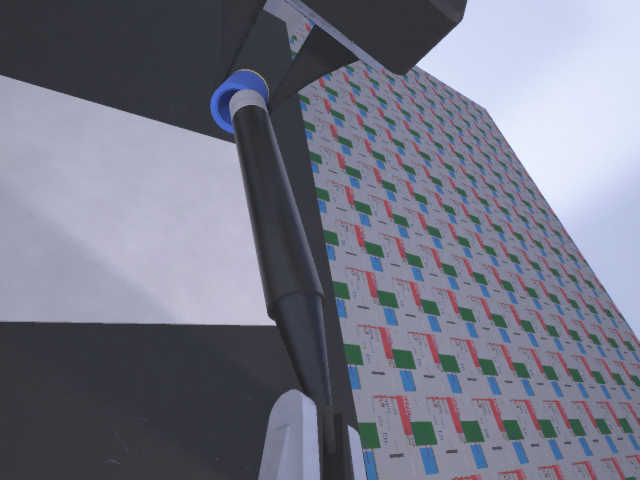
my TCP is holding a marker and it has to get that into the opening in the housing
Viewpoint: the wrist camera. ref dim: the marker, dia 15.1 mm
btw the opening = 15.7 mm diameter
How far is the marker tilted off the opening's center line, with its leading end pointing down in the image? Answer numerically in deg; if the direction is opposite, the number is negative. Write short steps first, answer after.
Leading end at (247, 105)
50 mm back along its center line: (265, 180)
If it were straight, that would be at (221, 146)
The difference has a component of 38.0 px down in the image
At about 2.9 px/mm, that's 38.0 / 2.9 = 13.1 mm
Its tail end leans asin(13.1 / 50) = 15° that way, so its leading end points up in the image
Final answer: -15
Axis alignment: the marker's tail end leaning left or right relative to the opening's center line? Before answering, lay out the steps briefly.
Leading end at (247, 105)
50 mm back along its center line: (265, 180)
If it were straight, that would be at (221, 146)
The difference has a component of 37.7 px right
At about 3.06 px/mm, that's 37.7 / 3.06 = 12.3 mm
Its tail end leans asin(12.3 / 50) = 14° that way, so its leading end points left
Final answer: right
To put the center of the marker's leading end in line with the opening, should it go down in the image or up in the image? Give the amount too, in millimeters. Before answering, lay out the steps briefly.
Leading end at (247, 105), opening at (235, 109)
Gap along the axis ≈ 2.5 mm
Pushed straight in, it lands at (248, 103)
Its miss has a component of 5.8 px up in the image
Scale that way ≈ 2.39 px/mm
Offset = 5.8 / 2.39 = 2.4 mm
Final answer: down, 2.4 mm
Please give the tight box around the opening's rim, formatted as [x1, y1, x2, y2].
[217, 90, 253, 127]
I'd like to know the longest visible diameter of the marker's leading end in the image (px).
31 px
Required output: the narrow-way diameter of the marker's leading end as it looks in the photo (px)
29 px
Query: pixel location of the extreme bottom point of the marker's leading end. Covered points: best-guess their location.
(248, 119)
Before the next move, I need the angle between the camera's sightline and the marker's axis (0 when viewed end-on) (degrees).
29°
